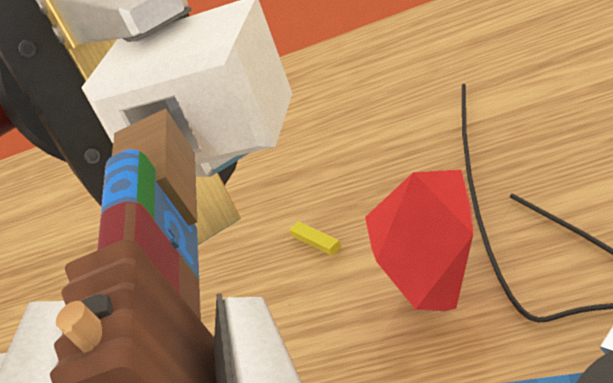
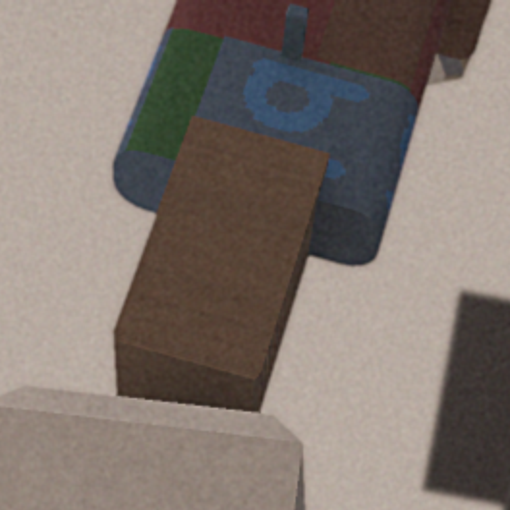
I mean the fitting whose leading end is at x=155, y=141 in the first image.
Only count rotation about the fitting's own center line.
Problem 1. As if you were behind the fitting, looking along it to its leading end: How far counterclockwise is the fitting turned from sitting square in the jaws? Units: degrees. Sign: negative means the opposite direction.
30

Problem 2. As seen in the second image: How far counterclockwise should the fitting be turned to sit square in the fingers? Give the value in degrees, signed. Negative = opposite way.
30

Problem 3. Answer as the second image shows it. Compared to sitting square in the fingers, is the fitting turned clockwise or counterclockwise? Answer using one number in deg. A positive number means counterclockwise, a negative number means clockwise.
-30
